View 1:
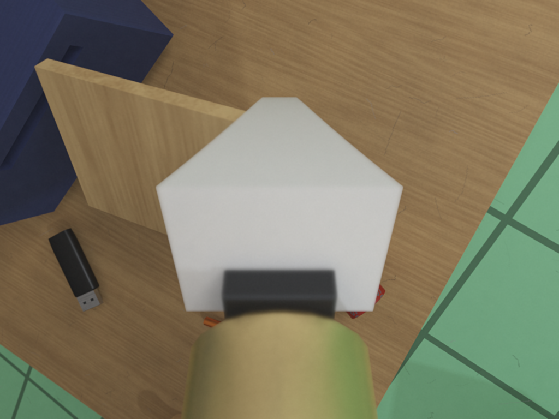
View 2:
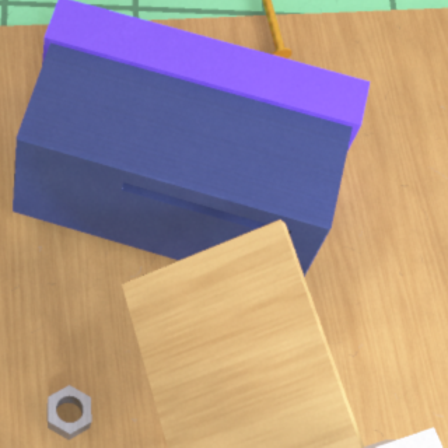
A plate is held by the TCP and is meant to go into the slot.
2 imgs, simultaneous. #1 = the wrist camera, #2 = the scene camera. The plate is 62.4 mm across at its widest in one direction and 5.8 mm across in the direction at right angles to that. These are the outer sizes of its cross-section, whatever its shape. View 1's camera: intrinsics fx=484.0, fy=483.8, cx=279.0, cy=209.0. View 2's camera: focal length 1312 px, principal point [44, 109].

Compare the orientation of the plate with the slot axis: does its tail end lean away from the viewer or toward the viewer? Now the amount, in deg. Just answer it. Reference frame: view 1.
toward, 19°

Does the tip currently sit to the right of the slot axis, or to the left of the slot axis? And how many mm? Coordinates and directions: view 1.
right, 2.0 mm

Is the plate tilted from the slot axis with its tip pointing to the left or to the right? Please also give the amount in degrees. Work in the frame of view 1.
left, 24°

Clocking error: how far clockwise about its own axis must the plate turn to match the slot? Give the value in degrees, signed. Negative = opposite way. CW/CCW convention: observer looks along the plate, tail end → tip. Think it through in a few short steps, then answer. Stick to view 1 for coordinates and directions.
Across its tip, its midline runs from [64, 144] to [75, 135]
Matched to the slot, that would run from [63, 140] to [75, 139]
So it's rolled about 30° anticlockwise
=> 30

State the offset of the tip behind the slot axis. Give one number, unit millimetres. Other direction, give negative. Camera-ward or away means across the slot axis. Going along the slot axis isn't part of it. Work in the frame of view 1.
-2.1

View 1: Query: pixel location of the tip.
[69, 140]

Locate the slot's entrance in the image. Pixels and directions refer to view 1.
[38, 112]

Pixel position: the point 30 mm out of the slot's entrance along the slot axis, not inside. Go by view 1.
[88, 169]

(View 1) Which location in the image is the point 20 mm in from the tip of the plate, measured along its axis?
[113, 154]

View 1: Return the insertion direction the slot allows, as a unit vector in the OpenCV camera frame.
[-0.68, -0.73, 0.12]

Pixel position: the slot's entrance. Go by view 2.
[205, 210]

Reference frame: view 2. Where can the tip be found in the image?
[202, 254]

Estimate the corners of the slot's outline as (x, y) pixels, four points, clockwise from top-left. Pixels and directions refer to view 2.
[123, 182], [291, 231], [288, 238], [121, 190]

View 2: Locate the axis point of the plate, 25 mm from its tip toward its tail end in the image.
[222, 319]

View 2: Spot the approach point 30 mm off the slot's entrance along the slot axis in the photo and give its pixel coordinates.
[186, 283]

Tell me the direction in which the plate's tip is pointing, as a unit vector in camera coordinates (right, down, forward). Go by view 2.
[-0.23, -0.85, 0.47]

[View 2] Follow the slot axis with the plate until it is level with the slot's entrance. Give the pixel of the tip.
[213, 212]

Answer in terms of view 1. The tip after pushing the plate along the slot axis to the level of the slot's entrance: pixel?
[40, 106]
